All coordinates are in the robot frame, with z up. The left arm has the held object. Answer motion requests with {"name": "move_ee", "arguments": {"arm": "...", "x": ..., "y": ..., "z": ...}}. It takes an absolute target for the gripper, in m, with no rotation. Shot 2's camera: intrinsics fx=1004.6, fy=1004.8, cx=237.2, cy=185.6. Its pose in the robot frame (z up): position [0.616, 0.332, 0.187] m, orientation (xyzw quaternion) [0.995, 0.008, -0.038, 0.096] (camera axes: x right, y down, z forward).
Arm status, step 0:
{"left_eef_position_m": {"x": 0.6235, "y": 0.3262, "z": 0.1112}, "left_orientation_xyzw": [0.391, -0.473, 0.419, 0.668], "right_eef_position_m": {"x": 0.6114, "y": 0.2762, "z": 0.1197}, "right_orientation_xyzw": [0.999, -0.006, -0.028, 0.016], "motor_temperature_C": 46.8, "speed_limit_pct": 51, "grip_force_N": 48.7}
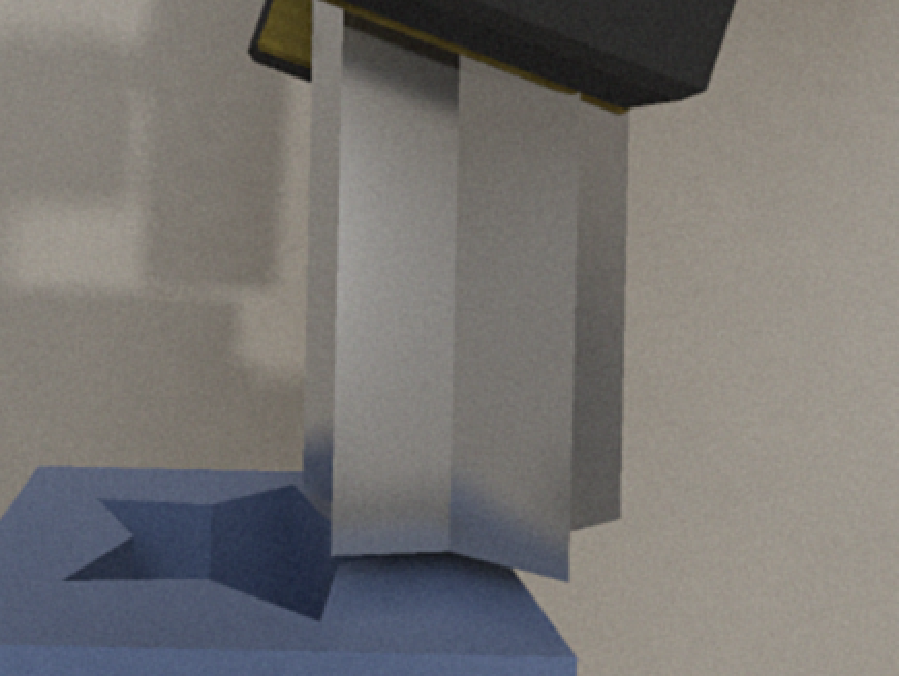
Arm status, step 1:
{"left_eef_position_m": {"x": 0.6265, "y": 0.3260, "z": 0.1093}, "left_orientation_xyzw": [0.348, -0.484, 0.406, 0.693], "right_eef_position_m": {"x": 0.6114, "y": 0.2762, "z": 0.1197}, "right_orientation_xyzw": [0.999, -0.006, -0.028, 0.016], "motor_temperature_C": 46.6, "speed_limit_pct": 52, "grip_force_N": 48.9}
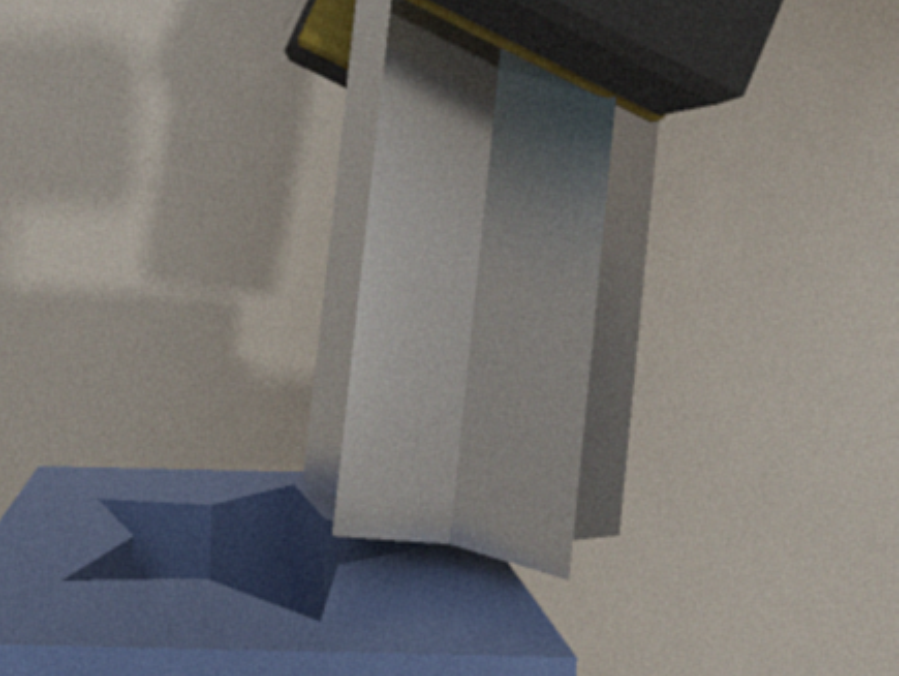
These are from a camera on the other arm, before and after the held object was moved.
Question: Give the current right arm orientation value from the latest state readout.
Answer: [0.999, -0.006, -0.028, 0.016]
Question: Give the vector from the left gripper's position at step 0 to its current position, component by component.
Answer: {"x": 0.0030, "y": -0.0002, "z": -0.0019}
